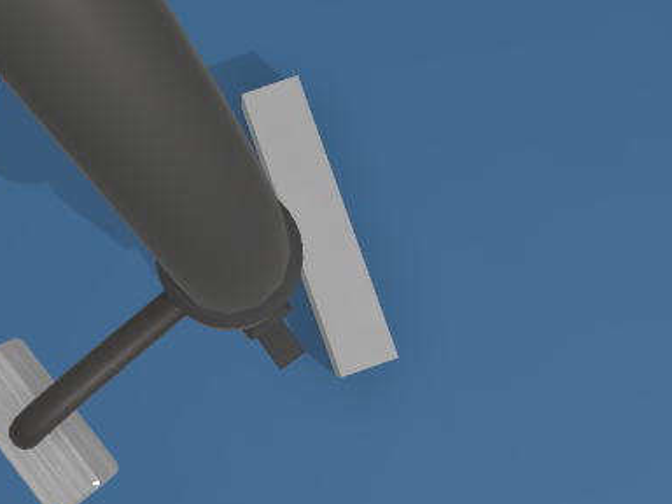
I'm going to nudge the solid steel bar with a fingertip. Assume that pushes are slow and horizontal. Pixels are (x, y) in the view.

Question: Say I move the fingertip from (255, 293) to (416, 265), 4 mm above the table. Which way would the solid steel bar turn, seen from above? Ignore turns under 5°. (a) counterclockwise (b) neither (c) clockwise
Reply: a
